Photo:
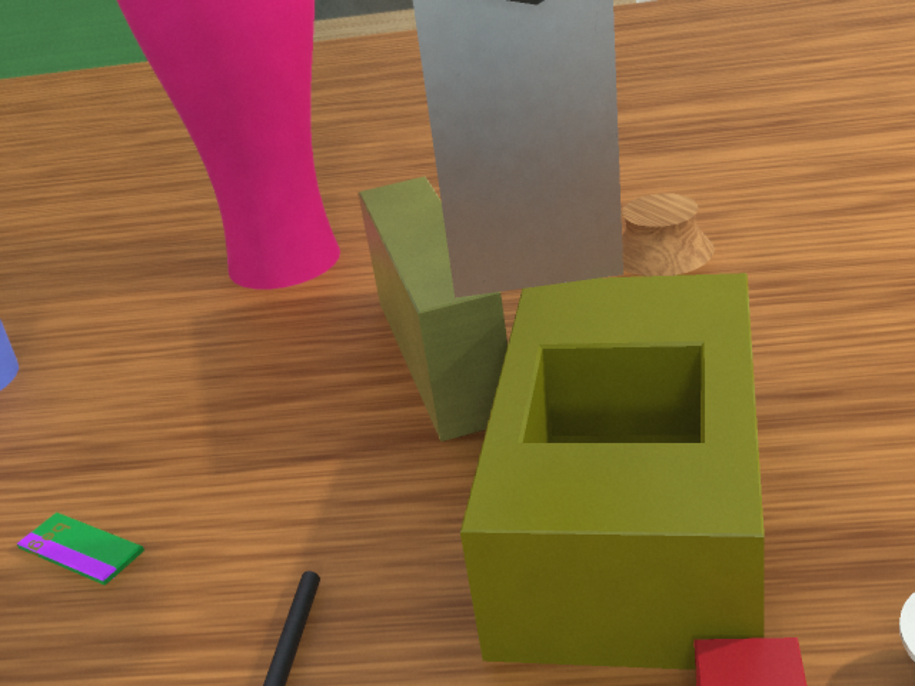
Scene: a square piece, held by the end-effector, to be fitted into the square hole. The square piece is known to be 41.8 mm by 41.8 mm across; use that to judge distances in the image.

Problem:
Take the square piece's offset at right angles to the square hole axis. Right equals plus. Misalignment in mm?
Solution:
-19 mm
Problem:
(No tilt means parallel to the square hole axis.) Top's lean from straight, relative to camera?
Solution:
4° toward the camera.
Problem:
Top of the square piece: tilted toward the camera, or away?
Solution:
Toward
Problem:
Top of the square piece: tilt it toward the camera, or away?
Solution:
Away
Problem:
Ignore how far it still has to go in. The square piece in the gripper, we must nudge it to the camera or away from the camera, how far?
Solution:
To the camera, 4 mm.
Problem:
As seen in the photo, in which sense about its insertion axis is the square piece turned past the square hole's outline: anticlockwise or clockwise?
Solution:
anticlockwise
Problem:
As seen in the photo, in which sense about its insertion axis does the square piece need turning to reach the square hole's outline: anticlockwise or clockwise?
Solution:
clockwise
